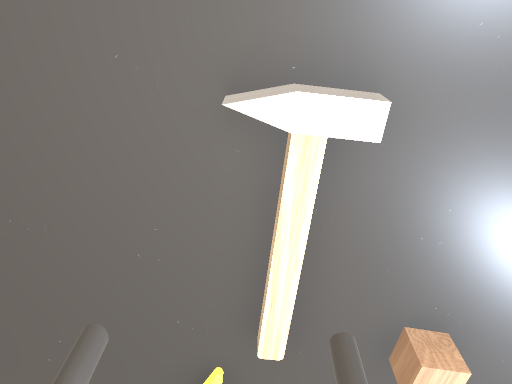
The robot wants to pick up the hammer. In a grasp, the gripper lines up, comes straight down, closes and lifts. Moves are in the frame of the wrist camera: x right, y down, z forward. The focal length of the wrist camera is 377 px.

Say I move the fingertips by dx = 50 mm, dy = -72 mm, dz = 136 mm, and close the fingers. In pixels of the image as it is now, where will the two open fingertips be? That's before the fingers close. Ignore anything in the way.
(253, 160) and (361, 163)

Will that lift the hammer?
Yes.

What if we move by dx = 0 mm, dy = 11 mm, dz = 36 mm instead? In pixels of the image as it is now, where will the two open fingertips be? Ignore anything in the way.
(141, 327) and (313, 332)

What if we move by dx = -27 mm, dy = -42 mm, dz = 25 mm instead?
(68, 210) and (252, 216)

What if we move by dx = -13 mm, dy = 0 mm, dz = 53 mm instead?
(124, 292) and (280, 297)

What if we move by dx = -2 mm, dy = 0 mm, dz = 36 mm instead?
(136, 302) and (308, 308)

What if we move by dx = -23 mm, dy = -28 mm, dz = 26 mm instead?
(79, 243) and (262, 249)

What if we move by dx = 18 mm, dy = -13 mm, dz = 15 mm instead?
(169, 284) and (366, 291)
